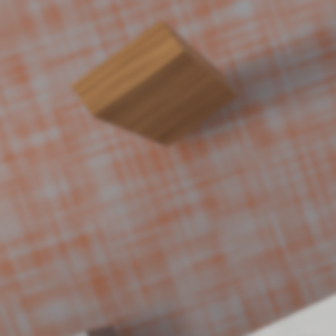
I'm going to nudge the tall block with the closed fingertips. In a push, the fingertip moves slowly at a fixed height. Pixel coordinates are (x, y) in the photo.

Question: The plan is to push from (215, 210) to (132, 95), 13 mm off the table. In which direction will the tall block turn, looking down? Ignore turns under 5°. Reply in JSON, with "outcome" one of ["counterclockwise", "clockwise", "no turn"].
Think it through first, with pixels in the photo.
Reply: In the photo, it goes mostly up.
The center of mass is at (165, 91). Projected to the push's height, it's at (184, 103).
The push's line passes left of the center of mass.
Pushing up, left of the center of mass, turns it clockwise.
Answer: {"outcome": "clockwise"}
